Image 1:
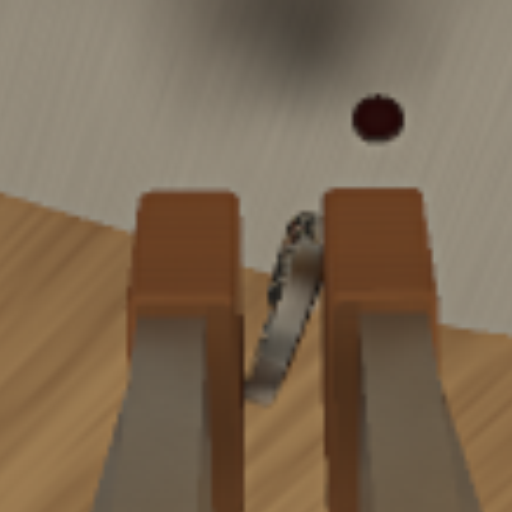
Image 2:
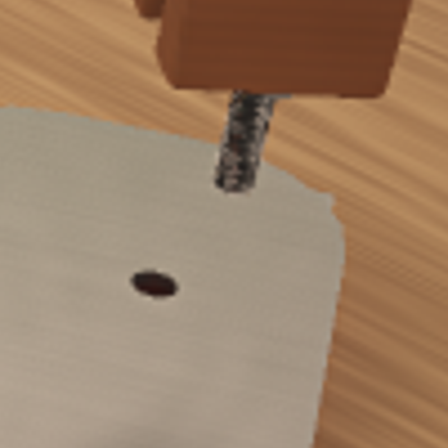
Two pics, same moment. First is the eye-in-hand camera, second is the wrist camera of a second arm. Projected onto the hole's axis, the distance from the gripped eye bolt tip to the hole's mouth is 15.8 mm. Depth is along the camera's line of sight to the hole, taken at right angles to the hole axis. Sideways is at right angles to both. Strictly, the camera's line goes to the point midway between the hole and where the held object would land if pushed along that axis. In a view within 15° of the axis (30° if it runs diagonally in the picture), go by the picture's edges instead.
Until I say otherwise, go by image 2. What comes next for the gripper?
Tilt the gripped eye bolt's tail end 6° away from the camera, pivoting on its tip. Move the gripped eye bolt 4.9 mm left and 4.7 mm away from the camera. Then push it straight in.
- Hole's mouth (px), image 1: (378, 119)
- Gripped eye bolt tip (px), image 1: (310, 232)
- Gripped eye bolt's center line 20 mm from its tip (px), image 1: (280, 338)
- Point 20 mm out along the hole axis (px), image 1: (384, 217)
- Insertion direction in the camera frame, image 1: [0.02, -0.26, 0.97]
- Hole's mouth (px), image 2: (154, 284)
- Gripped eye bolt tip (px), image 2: (232, 184)
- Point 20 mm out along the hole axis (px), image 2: (194, 114)
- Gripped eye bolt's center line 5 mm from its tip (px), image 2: (242, 142)
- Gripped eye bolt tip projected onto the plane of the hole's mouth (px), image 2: (198, 319)
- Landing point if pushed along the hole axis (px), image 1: (310, 154)
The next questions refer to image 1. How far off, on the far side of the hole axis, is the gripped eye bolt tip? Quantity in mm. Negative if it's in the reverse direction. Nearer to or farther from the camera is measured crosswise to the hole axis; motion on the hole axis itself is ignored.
3.1
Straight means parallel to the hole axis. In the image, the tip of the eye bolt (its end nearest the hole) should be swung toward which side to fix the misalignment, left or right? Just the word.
left
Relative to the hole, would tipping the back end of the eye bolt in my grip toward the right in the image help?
Yes
